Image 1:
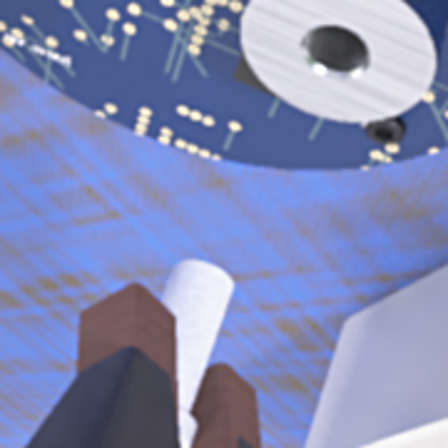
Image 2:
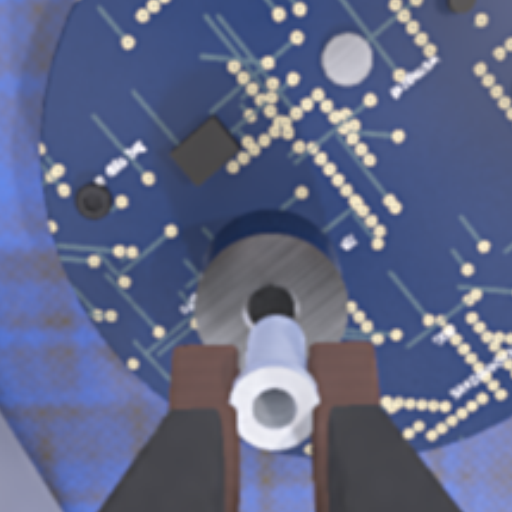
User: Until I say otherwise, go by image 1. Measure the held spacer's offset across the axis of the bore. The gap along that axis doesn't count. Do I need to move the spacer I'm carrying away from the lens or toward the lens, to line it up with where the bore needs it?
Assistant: I need to move it toward the lens.
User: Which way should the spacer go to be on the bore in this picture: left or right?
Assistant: right
